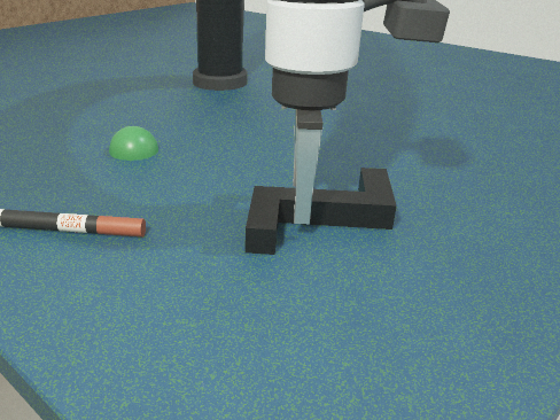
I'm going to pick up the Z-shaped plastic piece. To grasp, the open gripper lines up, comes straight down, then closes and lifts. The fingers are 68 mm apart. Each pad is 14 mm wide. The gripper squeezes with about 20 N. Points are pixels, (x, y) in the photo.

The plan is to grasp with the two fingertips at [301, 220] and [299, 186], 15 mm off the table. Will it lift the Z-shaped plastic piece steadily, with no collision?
Yes.
